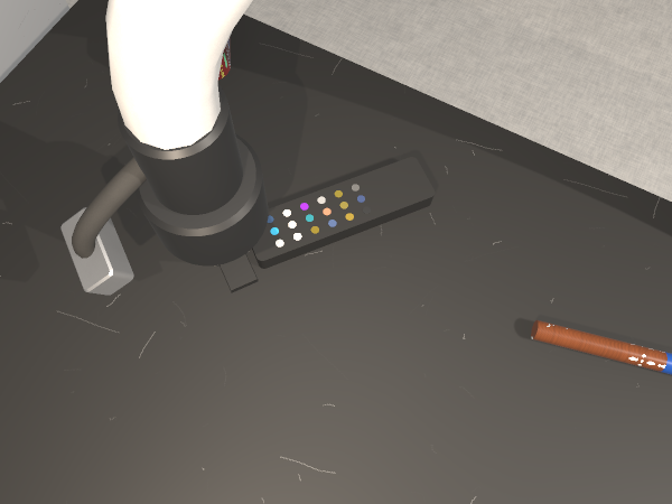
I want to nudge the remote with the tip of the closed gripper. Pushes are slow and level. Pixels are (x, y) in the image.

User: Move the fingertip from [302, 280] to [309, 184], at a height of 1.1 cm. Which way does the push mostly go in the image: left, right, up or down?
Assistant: up

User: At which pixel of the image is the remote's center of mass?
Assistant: [339, 211]

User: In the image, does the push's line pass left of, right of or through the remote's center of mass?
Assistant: Left of it

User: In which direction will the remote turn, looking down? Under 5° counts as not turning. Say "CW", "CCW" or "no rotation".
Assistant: CW
